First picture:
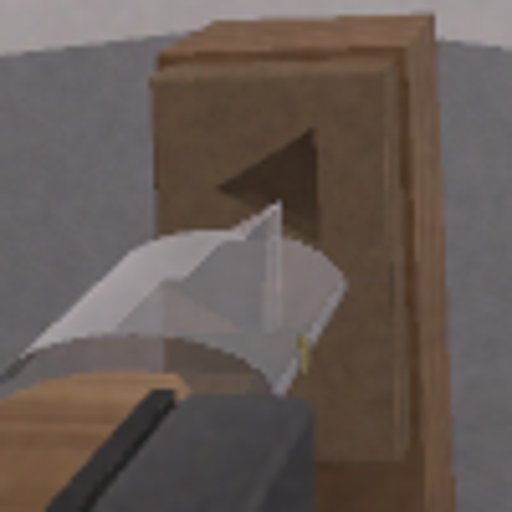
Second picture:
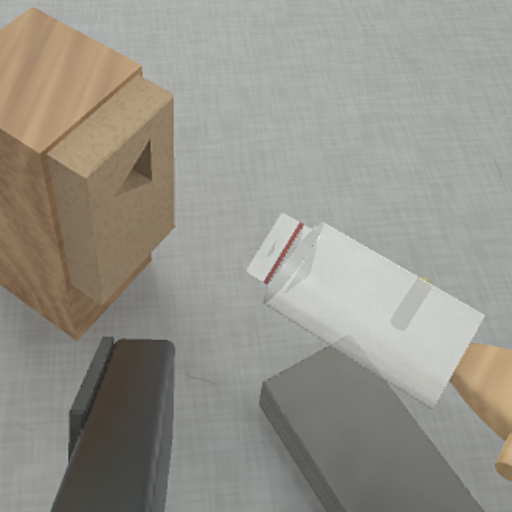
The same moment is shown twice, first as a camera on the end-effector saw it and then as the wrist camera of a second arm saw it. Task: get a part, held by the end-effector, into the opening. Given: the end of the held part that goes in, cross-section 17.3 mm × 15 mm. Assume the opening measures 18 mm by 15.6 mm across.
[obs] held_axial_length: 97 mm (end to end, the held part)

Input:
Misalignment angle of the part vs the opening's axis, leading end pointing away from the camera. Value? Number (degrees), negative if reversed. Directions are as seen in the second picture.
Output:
0
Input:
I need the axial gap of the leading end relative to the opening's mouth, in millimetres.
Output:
40.0 mm
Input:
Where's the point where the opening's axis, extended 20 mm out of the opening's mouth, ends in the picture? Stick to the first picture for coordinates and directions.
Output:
(256, 217)
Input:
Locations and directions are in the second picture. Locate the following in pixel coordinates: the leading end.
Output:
(267, 245)
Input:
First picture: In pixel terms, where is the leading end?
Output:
(243, 265)
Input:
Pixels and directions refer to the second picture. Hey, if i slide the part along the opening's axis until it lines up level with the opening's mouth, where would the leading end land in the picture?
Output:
(144, 171)
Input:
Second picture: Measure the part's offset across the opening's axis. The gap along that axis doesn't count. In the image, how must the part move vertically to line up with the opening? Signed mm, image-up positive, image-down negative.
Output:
-1.0 mm
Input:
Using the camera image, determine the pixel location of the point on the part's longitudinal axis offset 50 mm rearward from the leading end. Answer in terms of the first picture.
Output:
(141, 390)
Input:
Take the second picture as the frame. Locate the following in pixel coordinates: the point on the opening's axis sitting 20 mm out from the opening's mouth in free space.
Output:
(198, 208)
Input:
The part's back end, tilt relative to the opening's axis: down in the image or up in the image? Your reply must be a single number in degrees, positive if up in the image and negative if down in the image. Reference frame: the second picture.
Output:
0
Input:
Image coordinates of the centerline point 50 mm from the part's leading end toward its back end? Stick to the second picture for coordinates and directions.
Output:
(449, 355)
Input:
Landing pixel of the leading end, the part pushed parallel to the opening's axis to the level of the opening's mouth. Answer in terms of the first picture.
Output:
(299, 197)
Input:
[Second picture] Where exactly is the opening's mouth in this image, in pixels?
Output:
(139, 172)
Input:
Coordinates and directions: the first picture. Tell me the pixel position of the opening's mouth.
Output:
(283, 186)
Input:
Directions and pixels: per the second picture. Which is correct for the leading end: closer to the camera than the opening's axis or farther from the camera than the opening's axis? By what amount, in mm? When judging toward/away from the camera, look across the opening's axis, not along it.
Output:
Farther, 2.7 mm
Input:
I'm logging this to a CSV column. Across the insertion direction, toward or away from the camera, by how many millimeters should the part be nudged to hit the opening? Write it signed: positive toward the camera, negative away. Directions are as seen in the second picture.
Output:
2.7
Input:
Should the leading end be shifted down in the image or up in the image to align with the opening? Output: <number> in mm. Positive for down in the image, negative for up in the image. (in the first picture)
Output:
-1.7
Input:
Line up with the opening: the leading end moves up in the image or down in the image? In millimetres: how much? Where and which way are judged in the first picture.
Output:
Up, 1.7 mm
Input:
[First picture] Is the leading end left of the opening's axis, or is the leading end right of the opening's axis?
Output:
Right
